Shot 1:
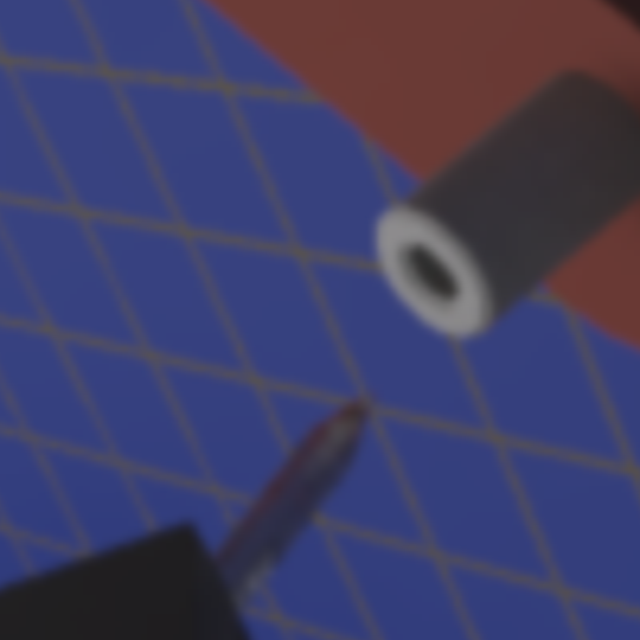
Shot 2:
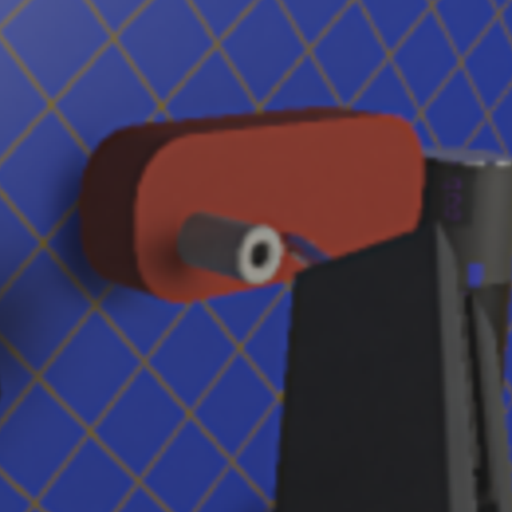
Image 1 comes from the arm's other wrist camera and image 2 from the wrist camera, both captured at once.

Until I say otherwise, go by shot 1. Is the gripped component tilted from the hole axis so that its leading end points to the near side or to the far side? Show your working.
If it were straight, the gripped component would be seen about 63° from end-on
It's seen about 50° from end-on
Its tail end leans 63 - 50 = 13° to the near side, so its leading end points to the far side
Answer: far side
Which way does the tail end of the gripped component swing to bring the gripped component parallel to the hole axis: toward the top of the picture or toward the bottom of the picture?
up
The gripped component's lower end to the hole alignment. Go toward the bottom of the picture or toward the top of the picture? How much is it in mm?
2.8 mm up
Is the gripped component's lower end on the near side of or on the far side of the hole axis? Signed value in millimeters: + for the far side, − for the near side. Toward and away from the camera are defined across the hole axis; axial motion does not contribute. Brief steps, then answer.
Shot 1: leading end at (370, 395), hole at (429, 277)
Shot 2: leading end at (279, 233), hole at (261, 255)
Let g be the gap along the axis, d the offset away from shot 1's camera, and s the offset downward in shot 1
s ≈ 2.8 mm
In shot 1 it looks 6.4 mm out along the axis: 0.87 g + 0.49 d = 6.4
In shot 2 it looks -3.7 mm across the axis (down is positive): -1.0 d + 0.02 s = -3.7
Solving: g = 5.2 mm, d = 3.8 mm
Answer: 3.8
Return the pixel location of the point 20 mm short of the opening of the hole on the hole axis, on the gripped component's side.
(164, 499)
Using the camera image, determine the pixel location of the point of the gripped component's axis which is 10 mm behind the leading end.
(280, 513)
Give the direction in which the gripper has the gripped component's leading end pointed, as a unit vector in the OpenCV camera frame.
[0.51, -0.66, 0.55]
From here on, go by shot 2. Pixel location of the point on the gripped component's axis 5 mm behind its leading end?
(298, 246)
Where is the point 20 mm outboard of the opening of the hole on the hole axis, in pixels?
(364, 284)
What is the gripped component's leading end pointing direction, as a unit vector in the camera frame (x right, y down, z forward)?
[-0.56, -0.38, 0.74]
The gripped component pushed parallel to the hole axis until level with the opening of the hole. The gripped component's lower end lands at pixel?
(254, 226)
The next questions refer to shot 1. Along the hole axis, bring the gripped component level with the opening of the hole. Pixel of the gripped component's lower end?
(436, 339)
